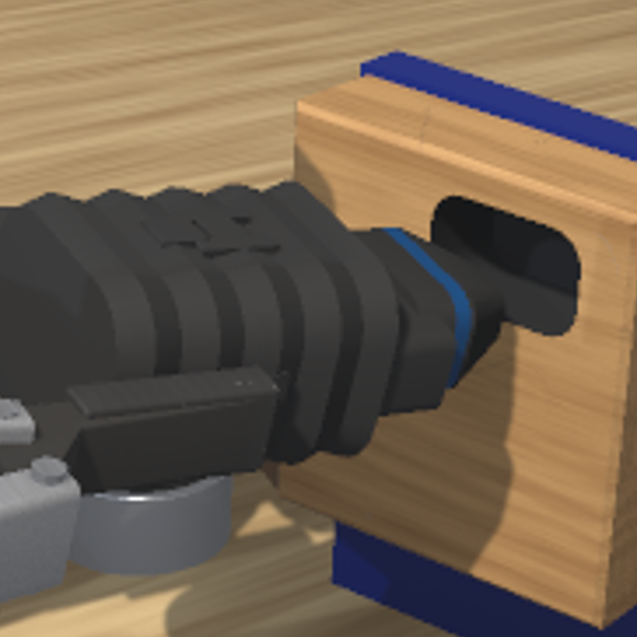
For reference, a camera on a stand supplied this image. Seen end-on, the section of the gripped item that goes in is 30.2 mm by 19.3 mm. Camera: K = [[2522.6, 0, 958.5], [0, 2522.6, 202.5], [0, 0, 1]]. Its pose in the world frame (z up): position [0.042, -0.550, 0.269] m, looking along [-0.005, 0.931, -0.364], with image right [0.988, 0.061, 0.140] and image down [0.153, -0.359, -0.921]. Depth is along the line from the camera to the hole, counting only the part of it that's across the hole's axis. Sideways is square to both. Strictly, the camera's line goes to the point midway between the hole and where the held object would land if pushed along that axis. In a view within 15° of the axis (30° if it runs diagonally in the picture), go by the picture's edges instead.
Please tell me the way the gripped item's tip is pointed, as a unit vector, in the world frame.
[0.68, 0.72, -0.11]
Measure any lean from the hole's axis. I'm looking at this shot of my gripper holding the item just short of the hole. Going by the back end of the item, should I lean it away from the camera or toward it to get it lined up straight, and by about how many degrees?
Toward the camera, 12°
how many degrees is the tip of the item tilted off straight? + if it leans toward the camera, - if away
+12°
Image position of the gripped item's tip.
(477, 302)
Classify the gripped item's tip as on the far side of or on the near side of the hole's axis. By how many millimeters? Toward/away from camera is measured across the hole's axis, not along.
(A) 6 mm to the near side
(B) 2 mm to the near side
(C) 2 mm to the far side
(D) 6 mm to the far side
D
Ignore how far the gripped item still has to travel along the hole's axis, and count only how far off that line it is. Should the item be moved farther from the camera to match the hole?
No
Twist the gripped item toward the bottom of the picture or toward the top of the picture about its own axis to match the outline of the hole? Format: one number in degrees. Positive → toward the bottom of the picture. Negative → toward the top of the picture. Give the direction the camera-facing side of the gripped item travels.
-9
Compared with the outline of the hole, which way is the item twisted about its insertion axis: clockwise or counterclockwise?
It's twisted clockwise.
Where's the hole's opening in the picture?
(503, 266)
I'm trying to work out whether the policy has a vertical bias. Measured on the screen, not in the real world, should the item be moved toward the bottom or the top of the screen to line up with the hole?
Top
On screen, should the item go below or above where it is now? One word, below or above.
above
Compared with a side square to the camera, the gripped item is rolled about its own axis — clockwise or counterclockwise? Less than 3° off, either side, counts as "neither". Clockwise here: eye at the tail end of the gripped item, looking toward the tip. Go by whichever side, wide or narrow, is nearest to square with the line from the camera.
clockwise
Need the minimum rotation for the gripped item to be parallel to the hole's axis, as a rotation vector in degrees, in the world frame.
[6, -3, 21]
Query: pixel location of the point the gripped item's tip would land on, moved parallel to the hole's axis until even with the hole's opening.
(490, 295)
